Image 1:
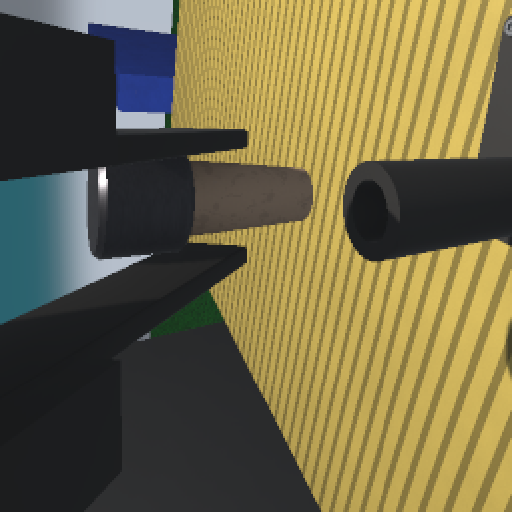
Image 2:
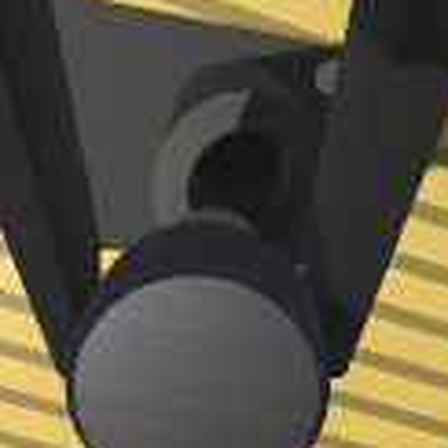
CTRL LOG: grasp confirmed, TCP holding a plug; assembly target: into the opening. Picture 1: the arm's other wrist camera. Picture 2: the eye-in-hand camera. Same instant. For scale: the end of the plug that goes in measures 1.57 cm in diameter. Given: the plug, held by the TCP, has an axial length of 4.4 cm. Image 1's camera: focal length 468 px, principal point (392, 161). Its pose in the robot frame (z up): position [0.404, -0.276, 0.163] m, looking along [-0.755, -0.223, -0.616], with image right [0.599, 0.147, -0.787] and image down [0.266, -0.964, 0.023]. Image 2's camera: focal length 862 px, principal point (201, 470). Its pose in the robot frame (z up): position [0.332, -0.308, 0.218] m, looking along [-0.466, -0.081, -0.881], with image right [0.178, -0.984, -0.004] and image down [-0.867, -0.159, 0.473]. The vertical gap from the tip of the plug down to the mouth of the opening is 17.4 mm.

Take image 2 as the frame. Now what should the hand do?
Swing the plug's tail end 2.0 deg right, pivoting on its leading end. Shift the plug 4.9 mm right and 5.1 mm up in the image. Then slide it straight in.
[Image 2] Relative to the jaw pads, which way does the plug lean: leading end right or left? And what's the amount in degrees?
Right, 2.3 deg
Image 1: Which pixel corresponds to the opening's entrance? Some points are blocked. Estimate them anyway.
(369, 211)
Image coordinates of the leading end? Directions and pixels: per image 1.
(300, 194)
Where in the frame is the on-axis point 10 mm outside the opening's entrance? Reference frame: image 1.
(336, 214)
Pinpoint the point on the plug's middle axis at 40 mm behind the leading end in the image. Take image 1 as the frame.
(113, 201)
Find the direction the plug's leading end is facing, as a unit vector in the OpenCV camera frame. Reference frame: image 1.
[0.78, 0.01, 0.62]
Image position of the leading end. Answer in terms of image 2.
(211, 260)
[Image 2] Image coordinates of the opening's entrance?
(246, 192)
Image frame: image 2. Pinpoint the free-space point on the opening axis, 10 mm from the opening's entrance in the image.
(249, 207)
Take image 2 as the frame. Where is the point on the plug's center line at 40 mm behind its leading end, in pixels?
(198, 380)
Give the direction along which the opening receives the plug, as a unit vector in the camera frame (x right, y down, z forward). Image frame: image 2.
[0.00, -0.47, 0.88]
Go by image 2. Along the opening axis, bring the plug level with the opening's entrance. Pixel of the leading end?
(211, 229)
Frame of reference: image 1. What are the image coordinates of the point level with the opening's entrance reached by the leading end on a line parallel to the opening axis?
(358, 190)
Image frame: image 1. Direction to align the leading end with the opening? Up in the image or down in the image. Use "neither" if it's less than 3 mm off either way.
Down
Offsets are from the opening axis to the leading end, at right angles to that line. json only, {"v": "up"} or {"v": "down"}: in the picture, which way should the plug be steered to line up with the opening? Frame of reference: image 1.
{"v": "down"}
